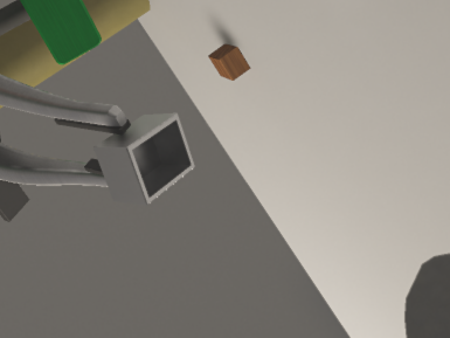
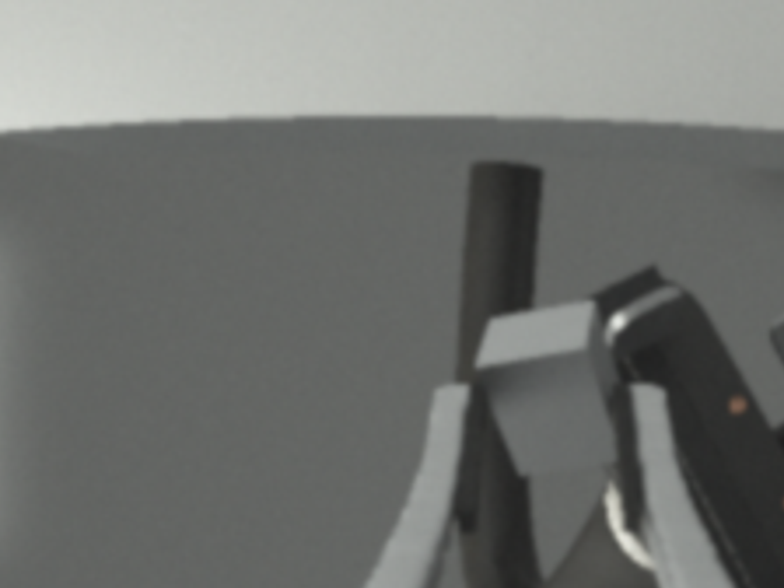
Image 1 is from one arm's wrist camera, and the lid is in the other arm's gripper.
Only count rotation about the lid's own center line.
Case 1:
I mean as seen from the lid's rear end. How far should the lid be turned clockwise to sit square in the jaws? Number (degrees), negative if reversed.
17.0
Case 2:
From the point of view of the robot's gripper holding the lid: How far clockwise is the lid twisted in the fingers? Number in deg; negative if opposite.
-17.0
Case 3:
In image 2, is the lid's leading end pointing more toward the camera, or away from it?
Away
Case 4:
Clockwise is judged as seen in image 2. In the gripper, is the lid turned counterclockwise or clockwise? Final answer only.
Counterclockwise
